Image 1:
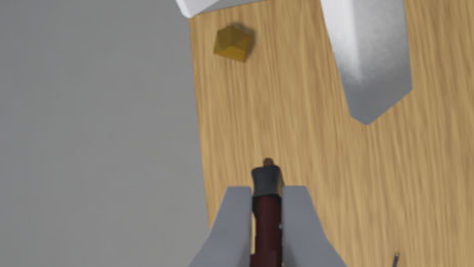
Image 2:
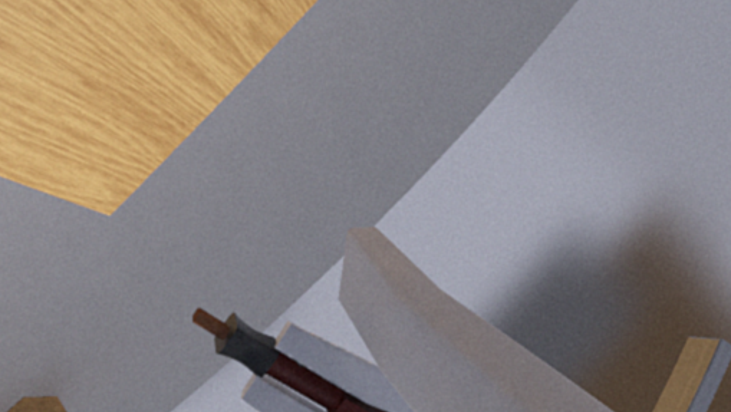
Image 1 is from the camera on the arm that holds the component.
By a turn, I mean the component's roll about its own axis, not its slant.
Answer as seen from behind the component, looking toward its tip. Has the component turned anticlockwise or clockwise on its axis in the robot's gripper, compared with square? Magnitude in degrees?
anticlockwise, 13°
